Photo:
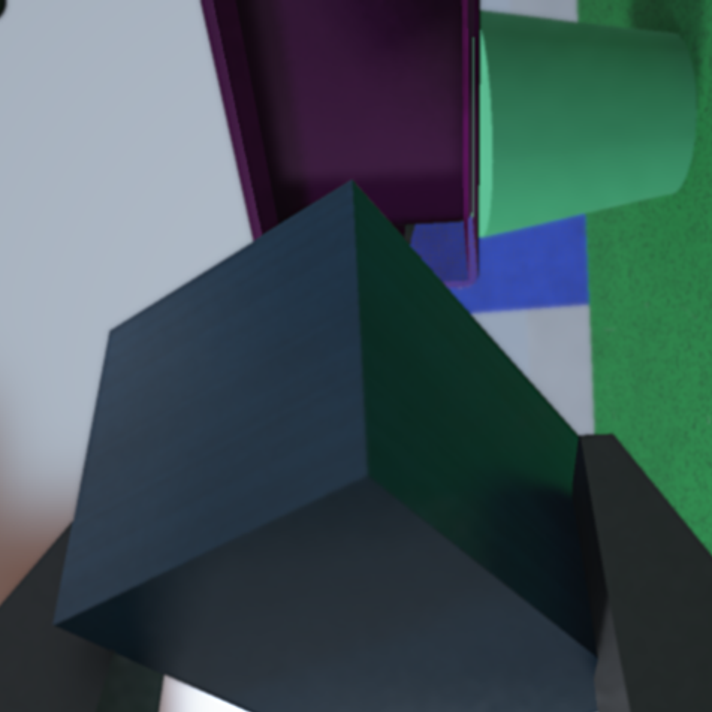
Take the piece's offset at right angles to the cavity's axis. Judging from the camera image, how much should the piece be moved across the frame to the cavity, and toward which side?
3 mm toward the left
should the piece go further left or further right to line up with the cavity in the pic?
further left
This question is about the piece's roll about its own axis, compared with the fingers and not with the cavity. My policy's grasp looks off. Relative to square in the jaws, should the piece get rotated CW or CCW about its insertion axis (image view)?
CW
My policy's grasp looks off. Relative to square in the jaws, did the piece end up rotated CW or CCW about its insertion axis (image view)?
CCW
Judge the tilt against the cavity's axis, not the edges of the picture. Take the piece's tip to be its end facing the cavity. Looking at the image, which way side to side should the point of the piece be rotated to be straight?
Right
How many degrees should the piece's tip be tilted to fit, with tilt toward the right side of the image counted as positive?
3°
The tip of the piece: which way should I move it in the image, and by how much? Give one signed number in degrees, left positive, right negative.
-3°
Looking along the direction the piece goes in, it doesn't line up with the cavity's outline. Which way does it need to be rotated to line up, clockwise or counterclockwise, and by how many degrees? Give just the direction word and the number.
clockwise 31
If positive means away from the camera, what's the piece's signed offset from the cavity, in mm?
+1 mm
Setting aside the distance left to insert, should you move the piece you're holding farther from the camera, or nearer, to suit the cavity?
Nearer
